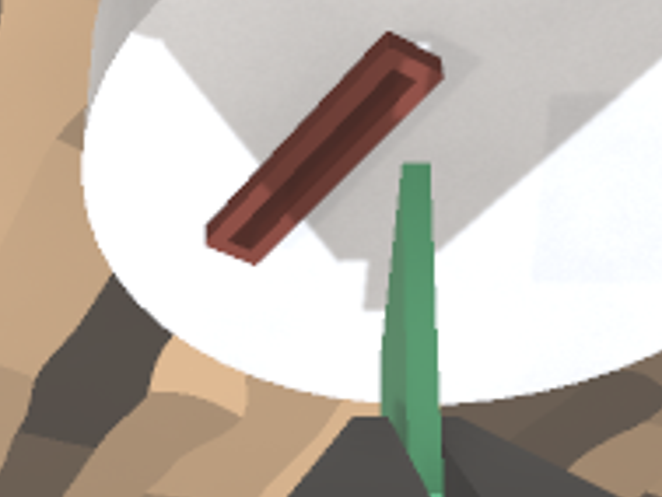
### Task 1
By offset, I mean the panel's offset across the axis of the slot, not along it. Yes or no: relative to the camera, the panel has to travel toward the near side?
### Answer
Yes
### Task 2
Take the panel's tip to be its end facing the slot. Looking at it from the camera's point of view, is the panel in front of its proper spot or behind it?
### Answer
behind
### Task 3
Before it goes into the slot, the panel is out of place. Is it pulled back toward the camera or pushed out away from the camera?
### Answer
Pushed out
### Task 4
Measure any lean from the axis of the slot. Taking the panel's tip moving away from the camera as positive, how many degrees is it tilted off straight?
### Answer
4°
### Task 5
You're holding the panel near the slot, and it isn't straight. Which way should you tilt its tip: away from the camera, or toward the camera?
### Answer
toward
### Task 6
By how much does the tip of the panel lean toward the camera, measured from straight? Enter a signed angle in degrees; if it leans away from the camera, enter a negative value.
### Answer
-4°
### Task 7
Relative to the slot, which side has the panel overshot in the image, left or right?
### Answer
Right
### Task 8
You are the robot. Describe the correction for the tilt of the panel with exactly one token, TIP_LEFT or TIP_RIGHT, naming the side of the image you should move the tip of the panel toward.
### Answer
TIP_LEFT
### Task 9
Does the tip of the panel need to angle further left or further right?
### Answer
Further left
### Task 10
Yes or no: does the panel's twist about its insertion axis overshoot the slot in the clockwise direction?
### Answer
No
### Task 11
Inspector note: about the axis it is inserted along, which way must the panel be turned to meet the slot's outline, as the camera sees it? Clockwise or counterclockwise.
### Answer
clockwise
